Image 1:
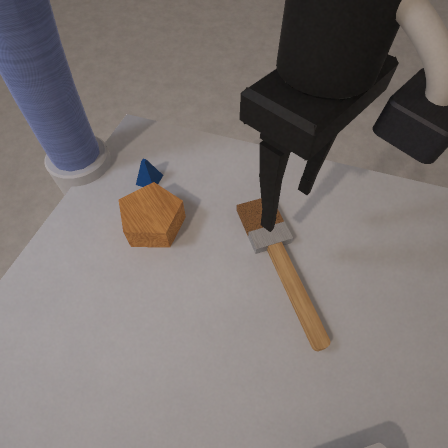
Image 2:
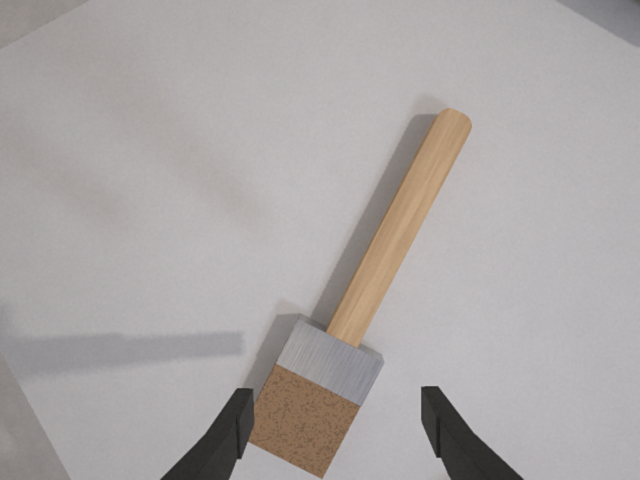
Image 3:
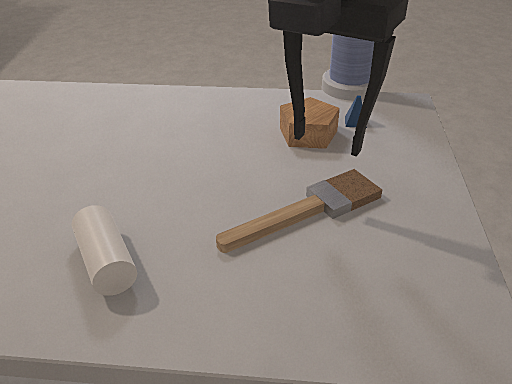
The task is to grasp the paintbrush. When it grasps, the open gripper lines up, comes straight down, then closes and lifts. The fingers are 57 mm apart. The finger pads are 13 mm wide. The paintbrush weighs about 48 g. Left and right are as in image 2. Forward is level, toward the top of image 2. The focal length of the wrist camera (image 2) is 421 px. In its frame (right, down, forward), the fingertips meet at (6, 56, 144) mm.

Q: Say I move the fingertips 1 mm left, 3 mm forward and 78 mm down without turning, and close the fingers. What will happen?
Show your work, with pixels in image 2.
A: Open fingertips: (278, 331) and (387, 330)
Their height above the table: 6 mm
Way in: clear.
The fingers overlap it by 7 mm from their tips.
Width at the pads: 43 mm
Once gripped, the pads press on it about 20° from head-on.
Weight: about 48 g
Center of mass: (346, 327), 11 mm horizontally from the middle of where it's gripped
The pads can hold that.
Answer: It's held firmly, and lifts cleanly.

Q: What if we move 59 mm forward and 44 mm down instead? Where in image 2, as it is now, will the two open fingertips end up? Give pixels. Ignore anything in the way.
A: (271, 228) and (402, 225)

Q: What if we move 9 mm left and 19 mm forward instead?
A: (228, 350) and (396, 347)

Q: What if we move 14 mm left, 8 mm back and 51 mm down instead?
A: (245, 371) and (367, 369)

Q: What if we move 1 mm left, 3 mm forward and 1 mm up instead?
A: (249, 399) and (417, 397)

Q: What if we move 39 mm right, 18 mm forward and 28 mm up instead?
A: (378, 391) and (592, 388)

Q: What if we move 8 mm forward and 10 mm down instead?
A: (258, 372) and (415, 370)
